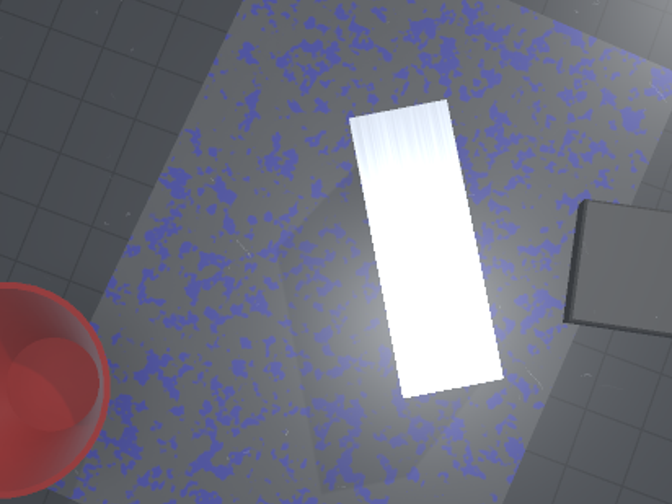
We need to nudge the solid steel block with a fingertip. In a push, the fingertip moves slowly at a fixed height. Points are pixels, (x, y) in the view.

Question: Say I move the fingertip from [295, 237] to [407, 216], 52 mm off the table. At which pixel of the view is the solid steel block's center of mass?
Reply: [425, 256]

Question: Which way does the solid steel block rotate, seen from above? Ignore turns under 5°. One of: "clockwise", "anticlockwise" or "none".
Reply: clockwise
